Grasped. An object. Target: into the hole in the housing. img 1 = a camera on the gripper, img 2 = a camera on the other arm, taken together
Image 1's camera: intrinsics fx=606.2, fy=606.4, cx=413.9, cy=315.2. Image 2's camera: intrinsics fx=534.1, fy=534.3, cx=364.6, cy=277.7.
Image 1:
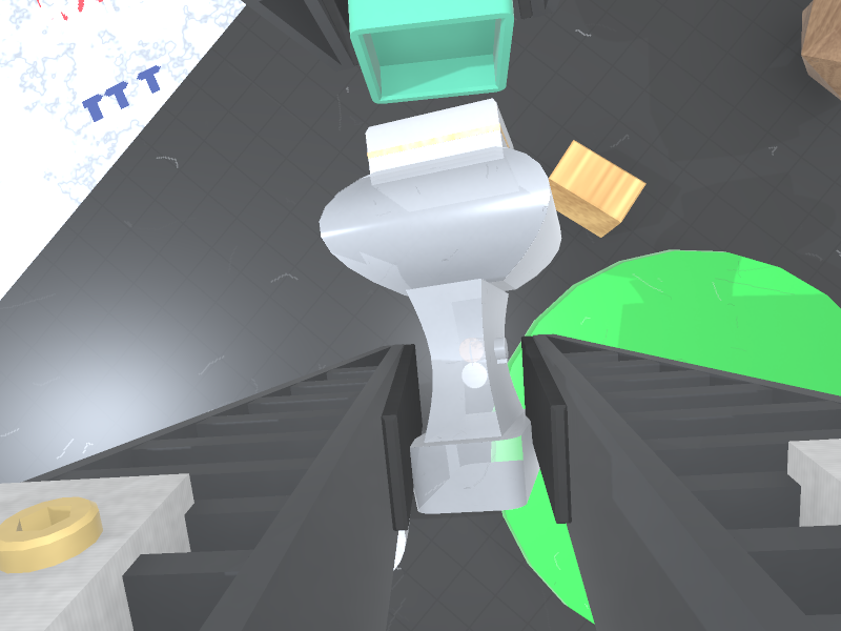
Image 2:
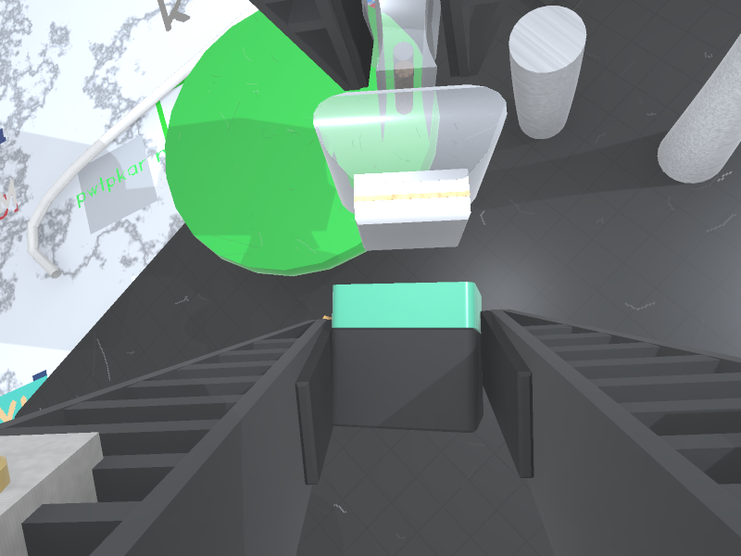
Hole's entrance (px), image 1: (435, 64)
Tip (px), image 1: (443, 133)
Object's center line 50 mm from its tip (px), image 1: (481, 431)
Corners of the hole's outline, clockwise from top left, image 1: (362, 36), (501, 20), (495, 87), (382, 99)
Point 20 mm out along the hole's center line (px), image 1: (443, 180)
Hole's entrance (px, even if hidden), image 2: (412, 291)
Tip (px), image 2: (411, 236)
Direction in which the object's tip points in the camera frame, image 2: [0.03, 0.98, -0.19]
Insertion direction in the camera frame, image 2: [-0.01, 0.99, -0.14]
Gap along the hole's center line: 11.2 mm
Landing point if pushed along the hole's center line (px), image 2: (411, 292)
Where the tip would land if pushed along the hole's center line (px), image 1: (439, 70)

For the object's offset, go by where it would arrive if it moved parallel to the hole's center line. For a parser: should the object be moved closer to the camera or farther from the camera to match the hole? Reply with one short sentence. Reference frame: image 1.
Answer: It should be moved closer to the camera.

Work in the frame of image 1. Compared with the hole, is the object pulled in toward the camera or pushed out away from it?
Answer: Pushed out

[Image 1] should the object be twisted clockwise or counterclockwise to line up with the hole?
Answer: clockwise

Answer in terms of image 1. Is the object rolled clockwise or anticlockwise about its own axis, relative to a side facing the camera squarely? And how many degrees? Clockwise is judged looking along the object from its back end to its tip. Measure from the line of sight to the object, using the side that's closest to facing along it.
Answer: Anticlockwise, 11 degrees

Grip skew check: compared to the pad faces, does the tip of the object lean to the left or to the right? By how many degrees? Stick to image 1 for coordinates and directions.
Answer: Left, 3 degrees

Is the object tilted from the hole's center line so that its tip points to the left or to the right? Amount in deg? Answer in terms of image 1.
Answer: Left, 3 degrees

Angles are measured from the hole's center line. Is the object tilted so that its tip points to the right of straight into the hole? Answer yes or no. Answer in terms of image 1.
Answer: no

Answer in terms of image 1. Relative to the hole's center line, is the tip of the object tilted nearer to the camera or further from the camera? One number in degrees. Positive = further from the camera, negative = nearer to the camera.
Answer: -2

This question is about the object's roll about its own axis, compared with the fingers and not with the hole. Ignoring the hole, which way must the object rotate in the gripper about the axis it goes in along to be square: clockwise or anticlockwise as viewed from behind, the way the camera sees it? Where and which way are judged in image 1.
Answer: clockwise

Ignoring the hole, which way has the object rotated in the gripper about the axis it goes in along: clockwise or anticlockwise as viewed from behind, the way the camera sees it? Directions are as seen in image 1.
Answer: anticlockwise

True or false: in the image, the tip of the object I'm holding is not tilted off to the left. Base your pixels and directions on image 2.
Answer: True

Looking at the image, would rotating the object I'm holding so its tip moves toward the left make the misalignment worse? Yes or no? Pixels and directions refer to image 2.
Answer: No
